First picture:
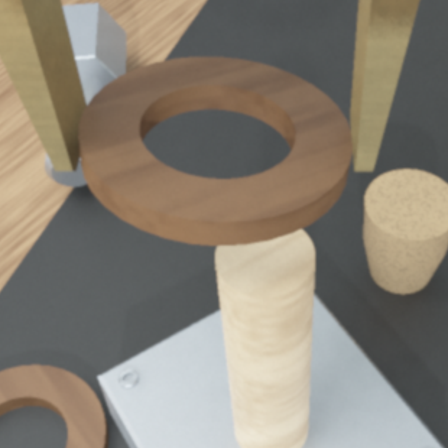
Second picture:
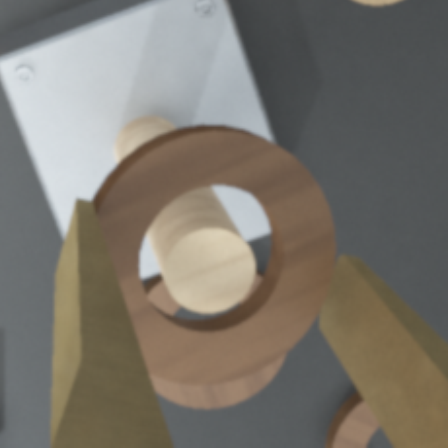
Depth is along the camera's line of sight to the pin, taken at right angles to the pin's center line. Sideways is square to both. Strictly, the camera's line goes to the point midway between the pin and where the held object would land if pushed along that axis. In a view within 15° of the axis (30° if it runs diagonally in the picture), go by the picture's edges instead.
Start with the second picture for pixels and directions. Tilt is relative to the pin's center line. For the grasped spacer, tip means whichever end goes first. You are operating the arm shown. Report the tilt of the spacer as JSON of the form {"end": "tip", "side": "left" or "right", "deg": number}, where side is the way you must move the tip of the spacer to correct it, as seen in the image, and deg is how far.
{"end": "tip", "side": "right", "deg": 9}
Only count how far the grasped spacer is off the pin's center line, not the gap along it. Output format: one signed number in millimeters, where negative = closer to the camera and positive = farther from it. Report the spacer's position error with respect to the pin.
-12.0
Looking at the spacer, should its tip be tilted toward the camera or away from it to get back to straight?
toward
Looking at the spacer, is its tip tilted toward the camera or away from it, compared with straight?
away
